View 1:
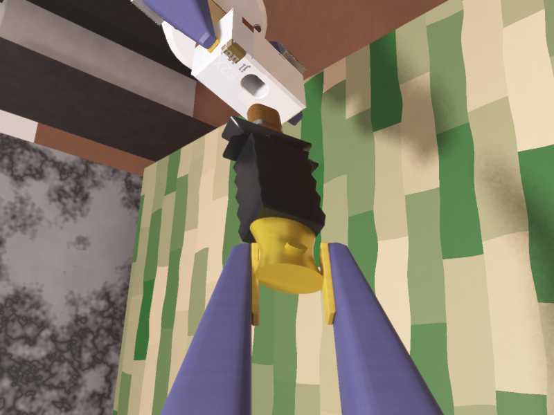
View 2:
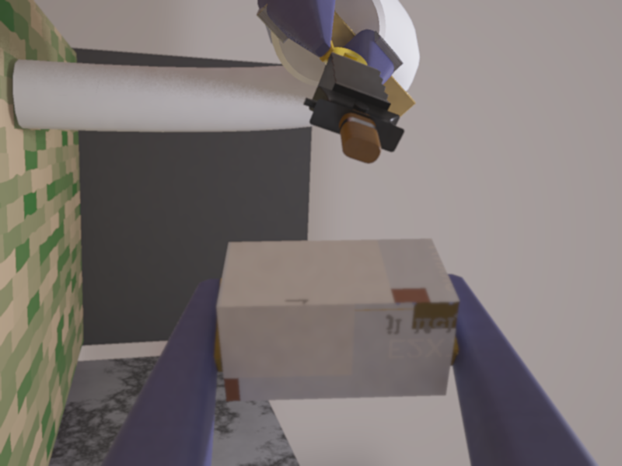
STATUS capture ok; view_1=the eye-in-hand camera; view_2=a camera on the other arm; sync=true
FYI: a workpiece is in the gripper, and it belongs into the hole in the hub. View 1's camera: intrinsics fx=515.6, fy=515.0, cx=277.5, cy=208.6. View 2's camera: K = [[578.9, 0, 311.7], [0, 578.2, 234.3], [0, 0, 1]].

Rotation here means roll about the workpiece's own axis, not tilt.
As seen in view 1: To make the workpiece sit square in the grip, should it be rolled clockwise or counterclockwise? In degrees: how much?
counterclockwise, 25°
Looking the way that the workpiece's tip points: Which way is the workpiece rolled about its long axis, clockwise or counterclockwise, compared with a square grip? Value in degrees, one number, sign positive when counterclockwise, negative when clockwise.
-25
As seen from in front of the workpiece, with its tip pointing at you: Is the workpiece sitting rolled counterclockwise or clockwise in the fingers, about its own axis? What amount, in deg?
counterclockwise, 25°
